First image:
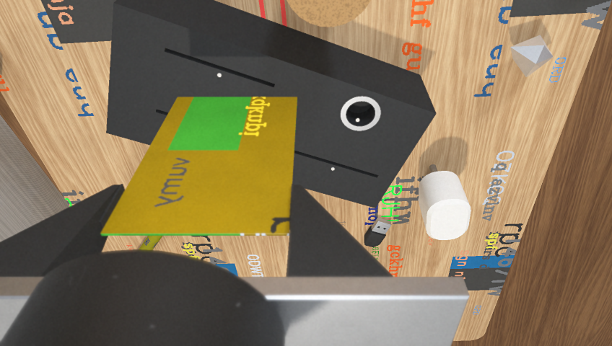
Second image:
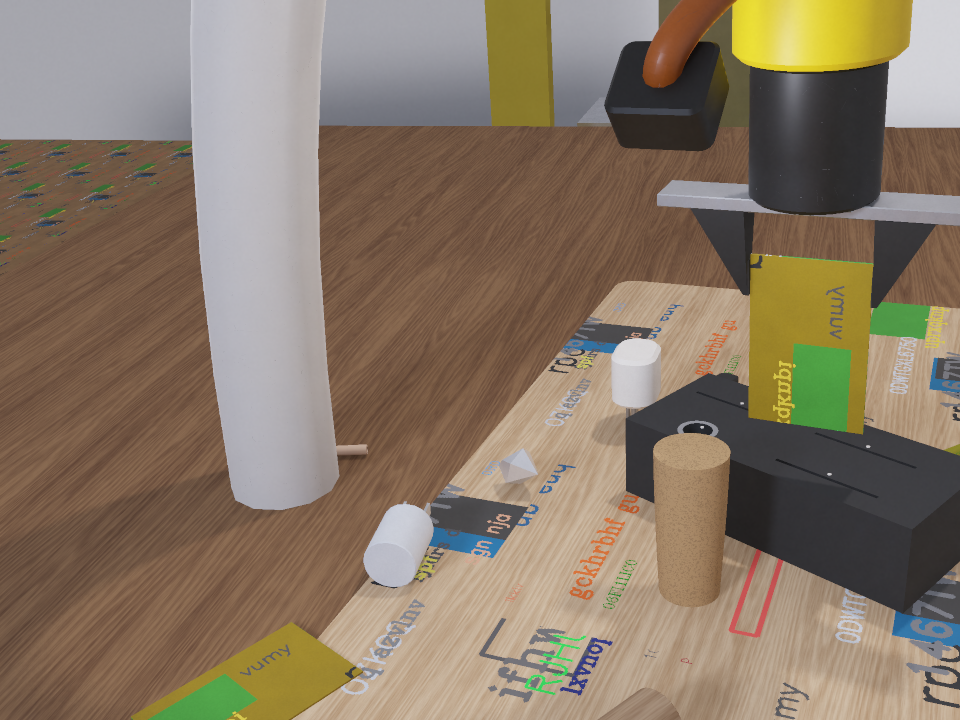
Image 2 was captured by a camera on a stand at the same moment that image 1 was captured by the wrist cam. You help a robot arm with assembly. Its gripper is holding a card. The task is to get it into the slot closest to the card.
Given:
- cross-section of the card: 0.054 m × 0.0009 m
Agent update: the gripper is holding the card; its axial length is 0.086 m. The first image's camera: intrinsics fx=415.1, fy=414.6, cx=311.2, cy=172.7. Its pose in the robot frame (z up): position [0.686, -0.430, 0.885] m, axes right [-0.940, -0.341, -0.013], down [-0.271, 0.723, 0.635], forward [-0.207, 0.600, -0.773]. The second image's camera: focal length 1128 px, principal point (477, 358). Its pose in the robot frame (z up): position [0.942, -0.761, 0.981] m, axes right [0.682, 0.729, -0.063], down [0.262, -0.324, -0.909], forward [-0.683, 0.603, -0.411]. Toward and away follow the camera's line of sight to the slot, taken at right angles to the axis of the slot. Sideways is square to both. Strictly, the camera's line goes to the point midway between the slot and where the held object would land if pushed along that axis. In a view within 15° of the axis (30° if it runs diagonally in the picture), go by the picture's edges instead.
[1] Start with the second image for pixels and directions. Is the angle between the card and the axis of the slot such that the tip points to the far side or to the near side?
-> far side

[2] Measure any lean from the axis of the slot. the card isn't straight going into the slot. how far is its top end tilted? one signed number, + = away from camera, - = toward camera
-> -2°

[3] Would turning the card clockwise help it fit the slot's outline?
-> Yes.

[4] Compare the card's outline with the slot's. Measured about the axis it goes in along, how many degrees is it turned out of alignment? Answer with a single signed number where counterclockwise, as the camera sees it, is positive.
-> +20 degrees

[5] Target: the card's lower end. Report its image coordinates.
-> (804, 425)

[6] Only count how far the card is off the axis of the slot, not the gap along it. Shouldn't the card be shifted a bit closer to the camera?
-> Yes

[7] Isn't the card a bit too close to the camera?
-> No

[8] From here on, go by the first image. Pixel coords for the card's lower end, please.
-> (237, 97)

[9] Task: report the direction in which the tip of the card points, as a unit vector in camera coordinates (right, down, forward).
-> [0.00, -0.60, 0.80]

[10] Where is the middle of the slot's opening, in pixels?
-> (221, 68)

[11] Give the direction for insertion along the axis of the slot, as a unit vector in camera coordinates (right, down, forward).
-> [0.01, -0.63, 0.77]

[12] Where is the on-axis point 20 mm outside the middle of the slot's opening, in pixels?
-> (213, 87)

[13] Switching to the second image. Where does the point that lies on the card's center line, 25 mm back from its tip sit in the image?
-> (806, 379)

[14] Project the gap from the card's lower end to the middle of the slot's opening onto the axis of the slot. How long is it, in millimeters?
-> 25.1 mm

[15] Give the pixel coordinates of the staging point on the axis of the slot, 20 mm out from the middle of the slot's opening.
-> (827, 441)

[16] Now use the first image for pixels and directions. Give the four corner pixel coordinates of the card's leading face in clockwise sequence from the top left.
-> (180, 96), (294, 96), (294, 98), (181, 98)

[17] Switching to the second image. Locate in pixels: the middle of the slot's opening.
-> (825, 477)

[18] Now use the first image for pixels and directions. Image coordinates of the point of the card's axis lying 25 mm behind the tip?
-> (228, 126)

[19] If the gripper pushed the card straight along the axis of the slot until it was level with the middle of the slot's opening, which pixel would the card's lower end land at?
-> (245, 72)

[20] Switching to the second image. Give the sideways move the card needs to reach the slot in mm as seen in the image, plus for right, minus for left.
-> +11.1 mm

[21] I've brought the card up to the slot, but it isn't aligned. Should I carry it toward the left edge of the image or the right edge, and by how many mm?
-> The right edge, 11.1 mm

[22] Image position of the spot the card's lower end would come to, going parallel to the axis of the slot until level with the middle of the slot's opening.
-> (801, 471)

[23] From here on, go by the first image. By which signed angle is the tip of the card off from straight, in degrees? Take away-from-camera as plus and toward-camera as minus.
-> +2°

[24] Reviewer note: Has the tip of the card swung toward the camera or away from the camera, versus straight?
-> The tip has swung 2° away from the camera.
